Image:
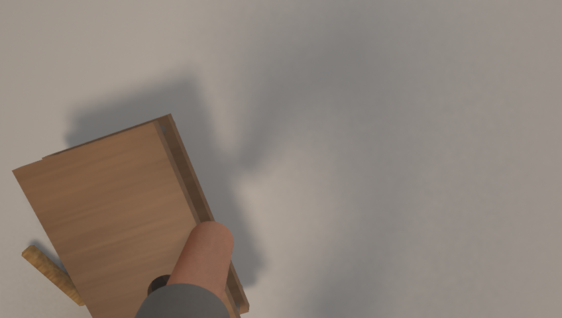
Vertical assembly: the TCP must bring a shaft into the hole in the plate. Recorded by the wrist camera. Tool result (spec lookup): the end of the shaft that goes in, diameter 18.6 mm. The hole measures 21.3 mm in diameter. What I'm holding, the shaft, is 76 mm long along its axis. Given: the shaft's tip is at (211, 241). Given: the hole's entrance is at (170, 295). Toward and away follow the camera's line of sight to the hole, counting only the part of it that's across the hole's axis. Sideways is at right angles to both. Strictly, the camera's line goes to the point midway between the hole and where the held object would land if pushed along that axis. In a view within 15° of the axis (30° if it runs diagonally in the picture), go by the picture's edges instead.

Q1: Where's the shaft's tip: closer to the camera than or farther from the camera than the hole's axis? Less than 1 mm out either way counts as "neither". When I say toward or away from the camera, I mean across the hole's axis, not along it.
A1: closer
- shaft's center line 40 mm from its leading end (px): (191, 302)
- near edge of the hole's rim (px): (178, 276)
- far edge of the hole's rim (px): (163, 313)
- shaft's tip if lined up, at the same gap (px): (166, 306)
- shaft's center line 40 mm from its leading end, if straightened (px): (190, 302)
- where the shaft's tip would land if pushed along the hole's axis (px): (214, 233)
